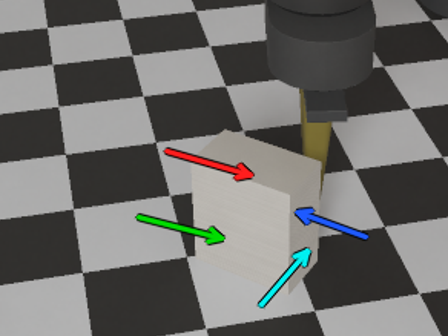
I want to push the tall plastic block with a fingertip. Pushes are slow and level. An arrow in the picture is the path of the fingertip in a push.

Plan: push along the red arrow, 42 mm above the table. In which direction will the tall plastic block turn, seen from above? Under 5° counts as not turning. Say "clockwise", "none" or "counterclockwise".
clockwise
